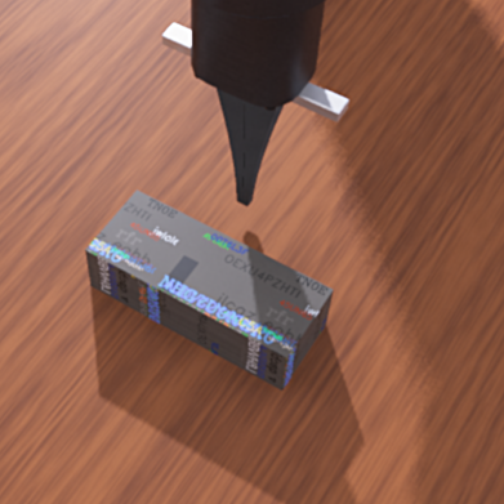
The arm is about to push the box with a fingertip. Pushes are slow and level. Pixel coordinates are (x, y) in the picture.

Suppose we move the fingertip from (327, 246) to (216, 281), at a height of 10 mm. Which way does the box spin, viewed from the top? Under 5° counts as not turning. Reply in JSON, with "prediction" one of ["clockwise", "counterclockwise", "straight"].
{"prediction": "straight"}
